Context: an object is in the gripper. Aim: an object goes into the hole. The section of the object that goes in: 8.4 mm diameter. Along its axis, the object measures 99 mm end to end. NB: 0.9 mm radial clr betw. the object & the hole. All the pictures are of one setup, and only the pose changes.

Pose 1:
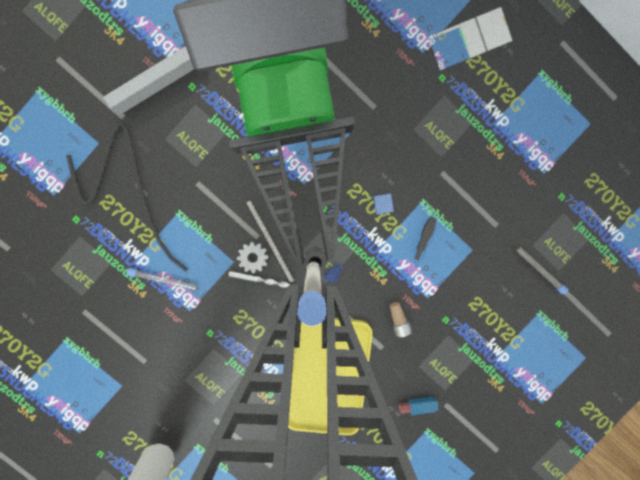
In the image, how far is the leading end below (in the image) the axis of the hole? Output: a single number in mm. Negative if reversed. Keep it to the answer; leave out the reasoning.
0.4
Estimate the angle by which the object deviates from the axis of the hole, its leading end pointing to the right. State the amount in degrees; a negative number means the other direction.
0
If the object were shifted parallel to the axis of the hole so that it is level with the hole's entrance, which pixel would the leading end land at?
[313, 263]
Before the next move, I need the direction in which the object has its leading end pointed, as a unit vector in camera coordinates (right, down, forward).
[0.00, -0.08, 1.00]

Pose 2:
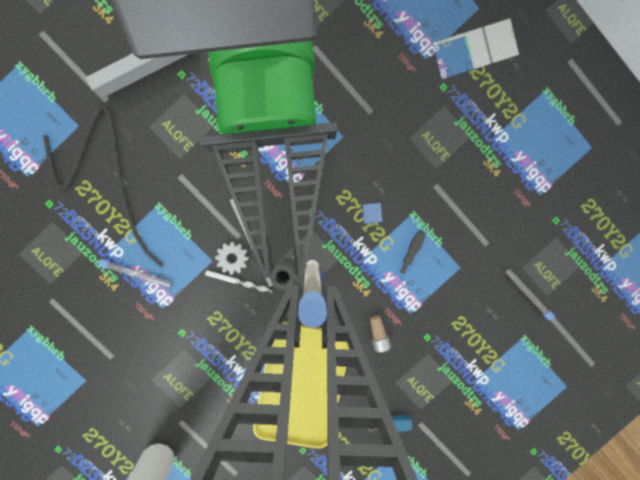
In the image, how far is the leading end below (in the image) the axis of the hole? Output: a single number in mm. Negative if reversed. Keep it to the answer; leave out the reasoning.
-8.1
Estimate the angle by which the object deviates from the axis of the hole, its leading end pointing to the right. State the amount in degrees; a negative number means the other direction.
0
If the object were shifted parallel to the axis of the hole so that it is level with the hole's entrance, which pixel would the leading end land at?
[312, 265]
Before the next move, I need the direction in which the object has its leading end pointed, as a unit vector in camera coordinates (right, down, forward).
[-0.01, -0.10, 1.00]

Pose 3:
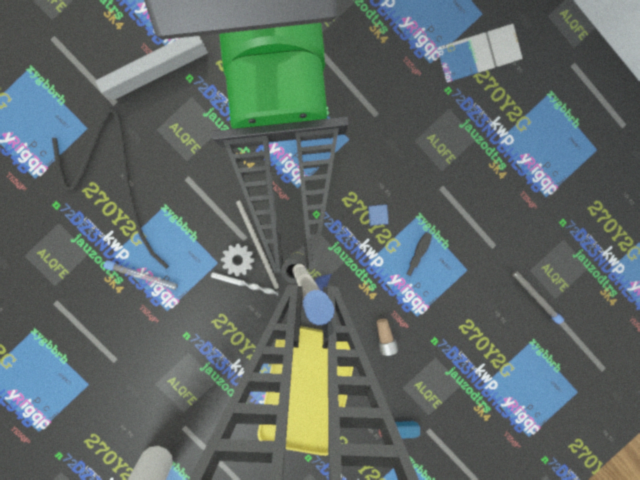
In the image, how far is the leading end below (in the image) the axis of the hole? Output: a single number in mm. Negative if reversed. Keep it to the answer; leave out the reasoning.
-0.8
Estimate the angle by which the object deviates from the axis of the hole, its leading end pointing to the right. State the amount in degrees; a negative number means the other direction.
-7
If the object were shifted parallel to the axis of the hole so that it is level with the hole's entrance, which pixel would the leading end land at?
[299, 270]
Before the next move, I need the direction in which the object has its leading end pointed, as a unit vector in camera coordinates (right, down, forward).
[-0.12, -0.06, 0.99]

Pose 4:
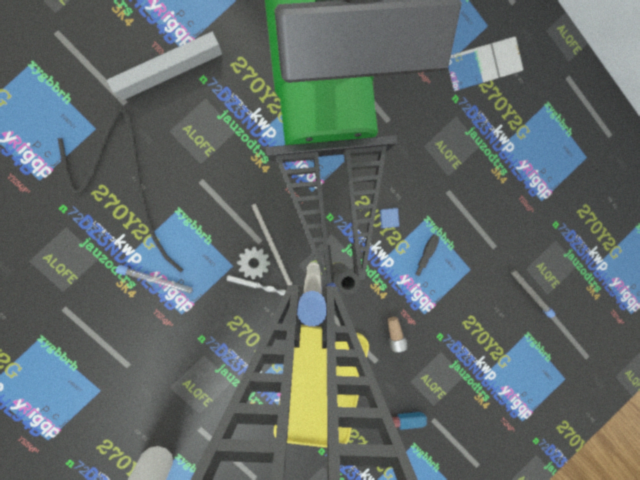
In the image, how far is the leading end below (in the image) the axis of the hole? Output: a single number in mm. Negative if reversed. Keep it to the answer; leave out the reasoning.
-12.4
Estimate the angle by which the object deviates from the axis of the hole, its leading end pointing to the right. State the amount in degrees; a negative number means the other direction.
4
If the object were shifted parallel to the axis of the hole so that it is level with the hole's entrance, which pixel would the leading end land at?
[312, 266]
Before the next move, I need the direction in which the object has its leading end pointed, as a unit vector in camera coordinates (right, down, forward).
[0.00, -0.08, 1.00]

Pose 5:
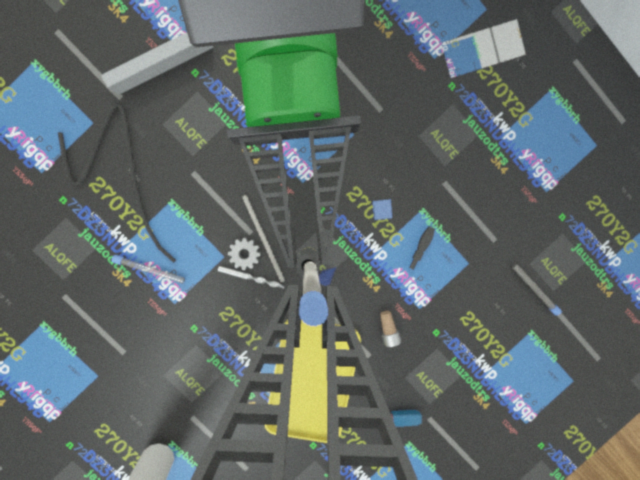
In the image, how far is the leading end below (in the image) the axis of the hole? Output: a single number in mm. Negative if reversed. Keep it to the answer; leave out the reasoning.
0.0
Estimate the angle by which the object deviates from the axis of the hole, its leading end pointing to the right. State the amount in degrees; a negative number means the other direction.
-1
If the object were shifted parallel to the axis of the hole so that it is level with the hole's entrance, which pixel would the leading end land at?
[310, 266]
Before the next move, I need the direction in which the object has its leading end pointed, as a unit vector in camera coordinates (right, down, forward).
[-0.02, -0.08, 1.00]

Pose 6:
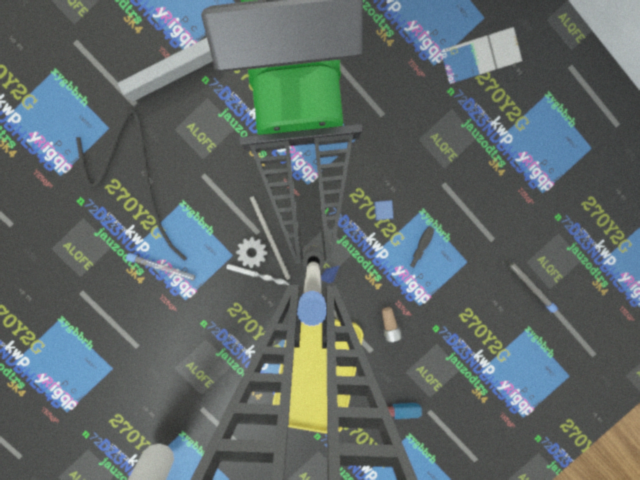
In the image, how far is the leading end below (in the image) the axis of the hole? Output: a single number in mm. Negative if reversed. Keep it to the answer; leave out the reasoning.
0.0
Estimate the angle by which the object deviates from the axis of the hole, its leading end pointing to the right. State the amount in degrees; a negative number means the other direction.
0
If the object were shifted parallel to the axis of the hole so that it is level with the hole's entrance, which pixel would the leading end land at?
[313, 262]
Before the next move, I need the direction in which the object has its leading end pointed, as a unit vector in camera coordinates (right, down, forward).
[0.00, -0.08, 1.00]
